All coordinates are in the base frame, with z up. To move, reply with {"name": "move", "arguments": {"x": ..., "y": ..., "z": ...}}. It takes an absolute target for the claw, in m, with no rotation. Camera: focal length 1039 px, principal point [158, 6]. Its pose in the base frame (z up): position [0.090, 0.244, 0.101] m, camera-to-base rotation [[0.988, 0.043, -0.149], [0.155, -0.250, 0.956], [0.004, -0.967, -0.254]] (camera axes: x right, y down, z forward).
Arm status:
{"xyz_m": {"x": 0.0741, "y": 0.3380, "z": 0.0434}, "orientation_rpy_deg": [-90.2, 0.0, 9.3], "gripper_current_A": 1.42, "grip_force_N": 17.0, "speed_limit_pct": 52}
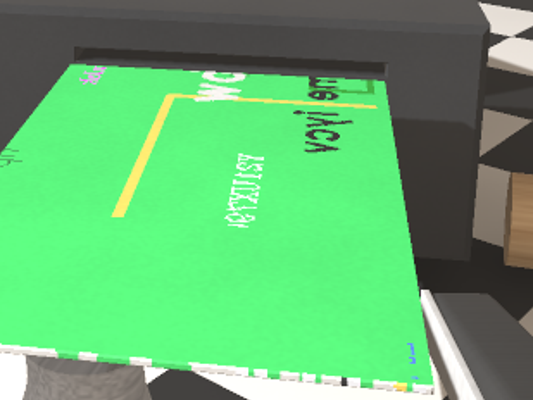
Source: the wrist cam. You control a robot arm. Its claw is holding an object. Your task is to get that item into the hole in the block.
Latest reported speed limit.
52%
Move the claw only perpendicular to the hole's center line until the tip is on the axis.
{"name": "move", "arguments": {"x": 0.0740, "y": 0.3380, "z": 0.0434}}
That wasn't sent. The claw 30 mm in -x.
{"name": "move", "arguments": {"x": 0.0441, "y": 0.3380, "z": 0.0434}}
